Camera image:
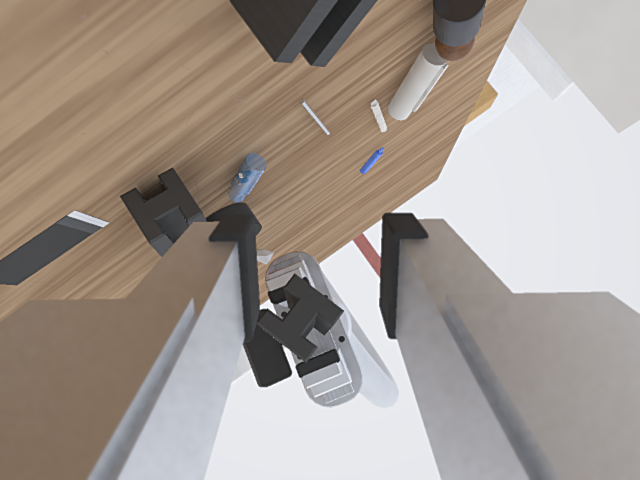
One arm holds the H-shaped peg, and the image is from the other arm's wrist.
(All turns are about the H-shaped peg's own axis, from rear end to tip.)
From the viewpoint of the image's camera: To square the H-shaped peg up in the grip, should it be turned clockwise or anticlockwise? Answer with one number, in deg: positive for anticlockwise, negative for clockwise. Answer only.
-31.0
